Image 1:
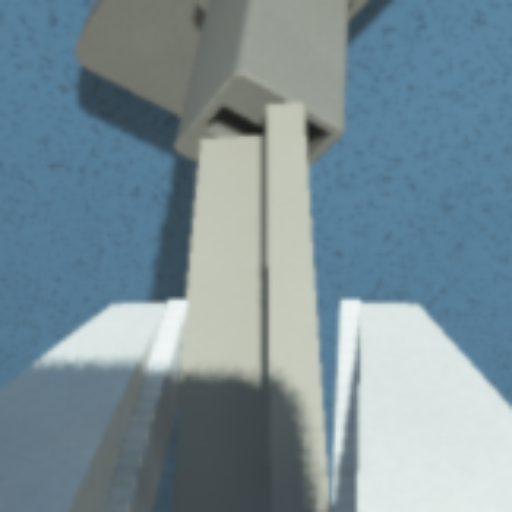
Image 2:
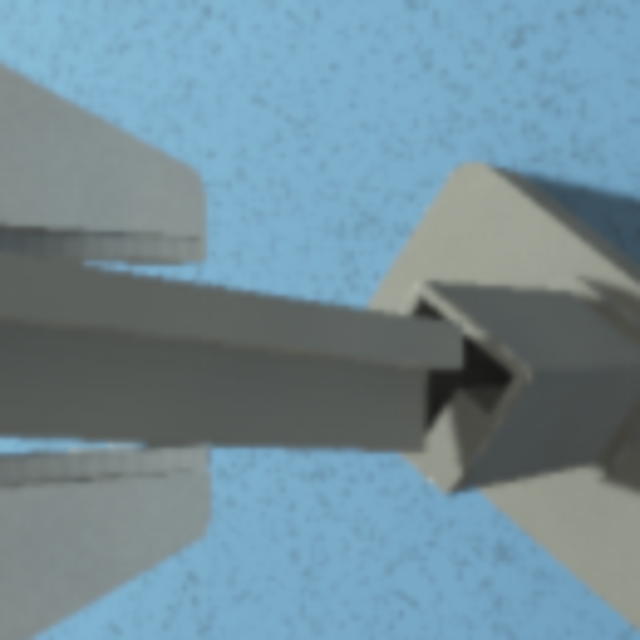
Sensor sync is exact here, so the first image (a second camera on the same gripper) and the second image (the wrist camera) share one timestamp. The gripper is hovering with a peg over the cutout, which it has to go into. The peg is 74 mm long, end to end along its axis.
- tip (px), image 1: x=254, y=148
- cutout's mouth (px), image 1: x=257, y=140
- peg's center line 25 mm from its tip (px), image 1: x=252, y=274
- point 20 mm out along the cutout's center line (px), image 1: x=243, y=251
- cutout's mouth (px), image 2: x=433, y=387
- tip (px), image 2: x=412, y=389
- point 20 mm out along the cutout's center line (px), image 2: x=330, y=394
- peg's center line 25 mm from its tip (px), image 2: x=247, y=374
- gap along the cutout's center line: 0.0027 m
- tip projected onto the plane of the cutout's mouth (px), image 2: x=424, y=388
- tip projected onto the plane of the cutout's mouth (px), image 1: x=256, y=135
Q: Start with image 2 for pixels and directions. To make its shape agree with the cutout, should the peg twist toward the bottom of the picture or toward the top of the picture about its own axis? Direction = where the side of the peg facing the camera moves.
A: down
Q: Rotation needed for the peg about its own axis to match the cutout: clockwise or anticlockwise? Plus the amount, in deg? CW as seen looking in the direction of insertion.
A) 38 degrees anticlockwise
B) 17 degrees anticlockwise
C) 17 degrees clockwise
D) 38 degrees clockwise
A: D
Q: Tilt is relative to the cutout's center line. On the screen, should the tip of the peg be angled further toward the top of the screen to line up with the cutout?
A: Yes
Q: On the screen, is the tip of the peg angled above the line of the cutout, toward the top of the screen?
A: No
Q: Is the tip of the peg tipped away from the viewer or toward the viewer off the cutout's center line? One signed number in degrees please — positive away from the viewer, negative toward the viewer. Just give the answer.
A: -7
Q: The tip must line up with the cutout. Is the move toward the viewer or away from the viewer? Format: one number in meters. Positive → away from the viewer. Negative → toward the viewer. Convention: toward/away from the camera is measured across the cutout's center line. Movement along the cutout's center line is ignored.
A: -0.0010
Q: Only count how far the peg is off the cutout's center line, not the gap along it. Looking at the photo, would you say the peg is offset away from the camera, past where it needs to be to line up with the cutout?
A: Yes
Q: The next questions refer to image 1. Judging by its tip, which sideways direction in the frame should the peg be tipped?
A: Right
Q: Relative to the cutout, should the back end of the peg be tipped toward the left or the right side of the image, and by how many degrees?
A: Toward the left side, 4 degrees
